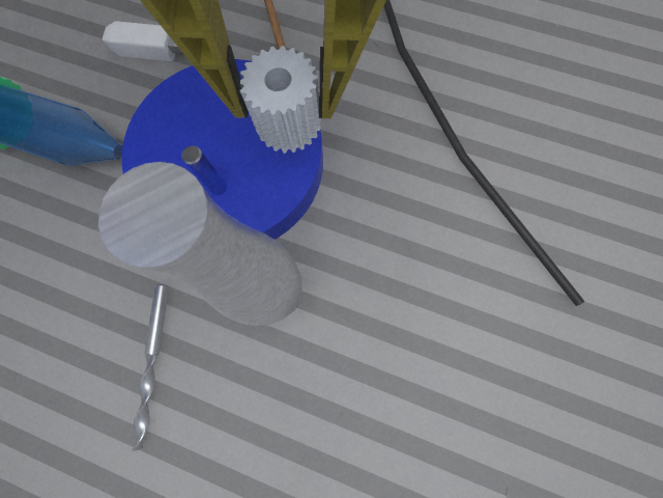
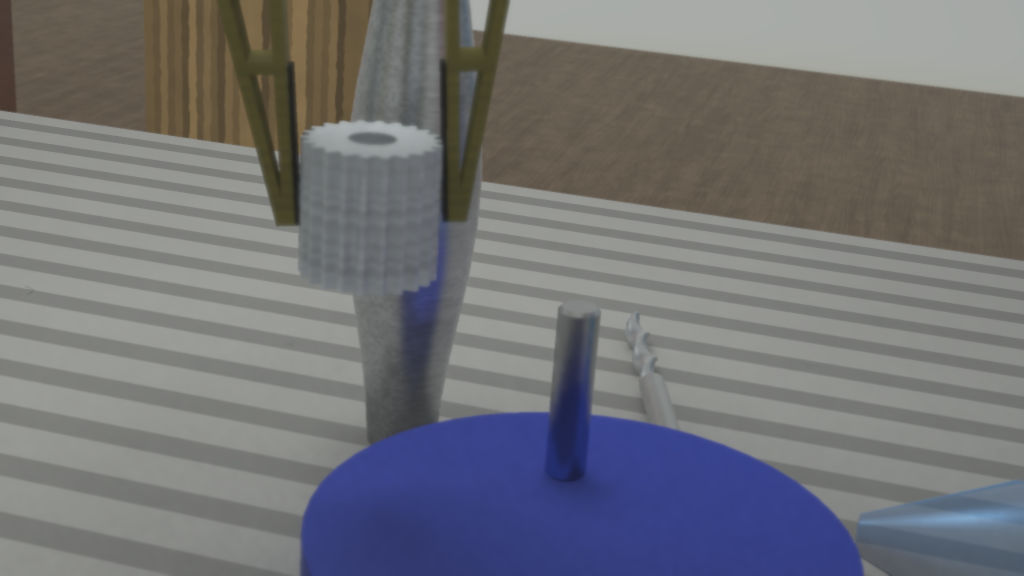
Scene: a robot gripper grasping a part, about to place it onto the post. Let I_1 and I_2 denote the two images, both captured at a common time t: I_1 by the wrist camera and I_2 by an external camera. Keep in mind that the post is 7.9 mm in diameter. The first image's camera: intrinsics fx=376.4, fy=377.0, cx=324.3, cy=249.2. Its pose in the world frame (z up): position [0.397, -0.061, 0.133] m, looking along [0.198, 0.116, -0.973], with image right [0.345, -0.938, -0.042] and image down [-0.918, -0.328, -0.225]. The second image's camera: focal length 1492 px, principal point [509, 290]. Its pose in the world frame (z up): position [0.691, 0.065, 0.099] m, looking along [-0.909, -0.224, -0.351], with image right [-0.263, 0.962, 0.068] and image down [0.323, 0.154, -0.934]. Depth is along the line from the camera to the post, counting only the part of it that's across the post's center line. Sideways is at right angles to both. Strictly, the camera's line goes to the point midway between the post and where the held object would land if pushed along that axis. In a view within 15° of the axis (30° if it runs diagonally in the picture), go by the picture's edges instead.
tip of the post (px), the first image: [190, 154]
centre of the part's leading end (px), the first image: [288, 122]
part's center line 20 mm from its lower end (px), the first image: [279, 87]
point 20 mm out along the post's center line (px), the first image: [167, 125]
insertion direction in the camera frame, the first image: [0.04, 0.23, 0.97]
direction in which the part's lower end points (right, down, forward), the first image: [0.04, 0.23, 0.97]
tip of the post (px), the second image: [579, 306]
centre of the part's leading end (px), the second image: [367, 271]
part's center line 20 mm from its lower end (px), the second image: [371, 160]
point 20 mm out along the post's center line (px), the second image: [589, 202]
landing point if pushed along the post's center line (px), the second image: [366, 315]
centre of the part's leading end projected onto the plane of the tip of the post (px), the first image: [291, 134]
